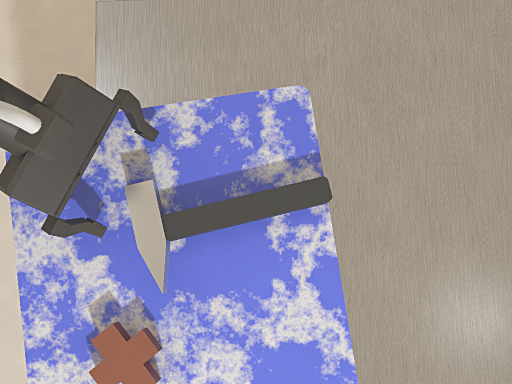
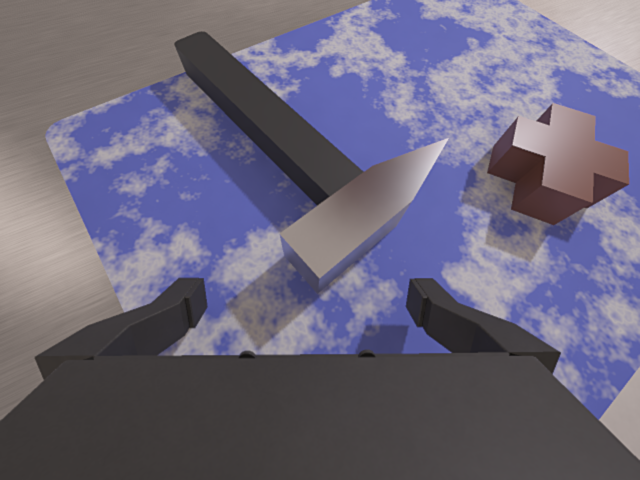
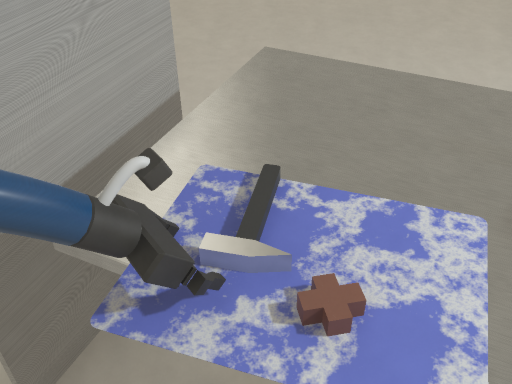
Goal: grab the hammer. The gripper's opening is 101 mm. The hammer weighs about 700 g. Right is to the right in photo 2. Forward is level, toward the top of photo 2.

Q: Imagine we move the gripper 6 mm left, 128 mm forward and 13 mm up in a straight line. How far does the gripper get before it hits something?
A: About 36 mm
